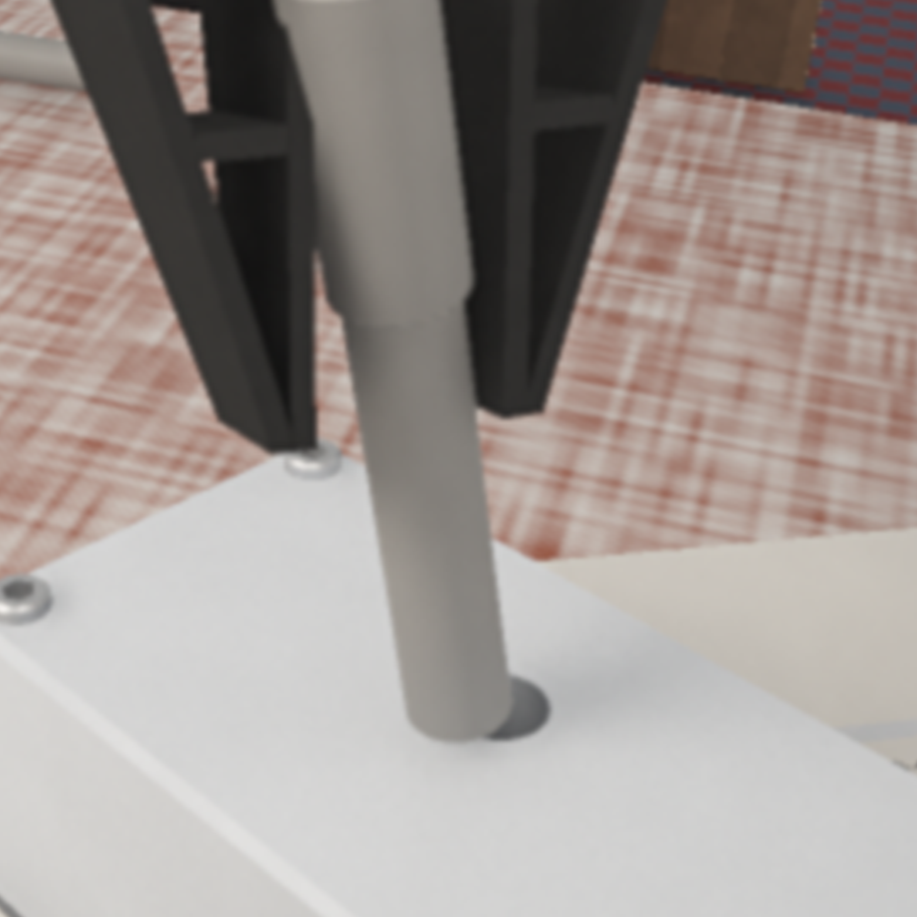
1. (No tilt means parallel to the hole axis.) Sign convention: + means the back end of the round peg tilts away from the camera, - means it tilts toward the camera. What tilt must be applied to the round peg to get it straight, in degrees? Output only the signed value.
+6
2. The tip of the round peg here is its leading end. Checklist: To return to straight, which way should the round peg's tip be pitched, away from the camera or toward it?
The tip should be pitched 6° toward the camera.
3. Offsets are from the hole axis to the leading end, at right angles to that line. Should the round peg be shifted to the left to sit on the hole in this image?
No
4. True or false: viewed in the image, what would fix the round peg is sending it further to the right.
True
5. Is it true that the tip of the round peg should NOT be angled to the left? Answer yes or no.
no
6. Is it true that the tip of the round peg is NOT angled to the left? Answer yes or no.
yes
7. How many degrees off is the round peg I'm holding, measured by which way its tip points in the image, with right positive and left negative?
8°
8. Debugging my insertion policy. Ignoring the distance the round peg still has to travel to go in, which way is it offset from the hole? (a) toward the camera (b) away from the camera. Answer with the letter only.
a
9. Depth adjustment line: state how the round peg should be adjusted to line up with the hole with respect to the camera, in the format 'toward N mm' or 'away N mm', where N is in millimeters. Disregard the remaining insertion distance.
away 3.2 mm
